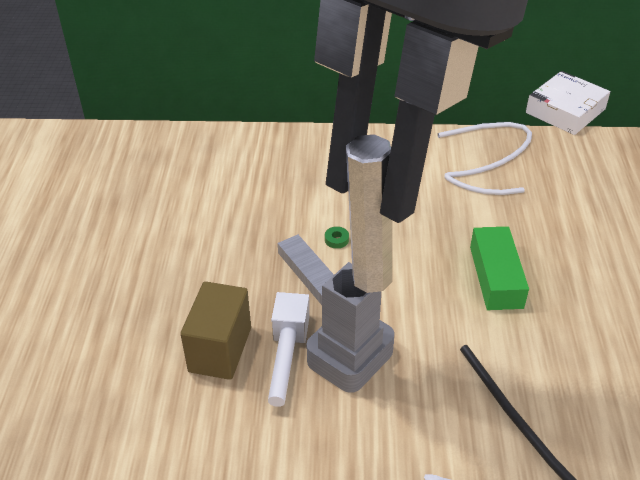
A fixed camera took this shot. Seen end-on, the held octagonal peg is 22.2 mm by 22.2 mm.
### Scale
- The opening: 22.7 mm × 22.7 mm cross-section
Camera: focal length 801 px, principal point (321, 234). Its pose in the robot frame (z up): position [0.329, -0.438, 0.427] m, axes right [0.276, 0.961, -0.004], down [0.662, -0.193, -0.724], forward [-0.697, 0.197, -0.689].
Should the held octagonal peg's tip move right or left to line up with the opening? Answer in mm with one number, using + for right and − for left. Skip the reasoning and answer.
-11.8

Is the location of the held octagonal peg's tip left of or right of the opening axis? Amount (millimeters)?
right, 11.8 mm

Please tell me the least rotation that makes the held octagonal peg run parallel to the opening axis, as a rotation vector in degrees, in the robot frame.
[-3, 1, 0]

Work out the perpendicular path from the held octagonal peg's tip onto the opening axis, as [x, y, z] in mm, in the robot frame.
[-7.2, -9.9, 0.0]

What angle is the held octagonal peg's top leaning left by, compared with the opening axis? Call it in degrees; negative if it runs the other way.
3

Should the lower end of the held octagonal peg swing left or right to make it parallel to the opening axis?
left

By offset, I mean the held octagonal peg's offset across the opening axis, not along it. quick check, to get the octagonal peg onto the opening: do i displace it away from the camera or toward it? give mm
away from the camera, 3.4 mm

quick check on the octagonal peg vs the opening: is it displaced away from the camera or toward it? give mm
toward the camera, 3.4 mm

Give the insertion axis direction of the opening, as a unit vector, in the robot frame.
[0.00, 0.00, -1.00]
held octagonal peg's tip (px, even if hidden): (372, 279)
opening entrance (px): (352, 282)
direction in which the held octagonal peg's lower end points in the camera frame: [0.06, 0.72, 0.69]
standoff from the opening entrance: 7.5 mm
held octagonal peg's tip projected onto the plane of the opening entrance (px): (372, 288)
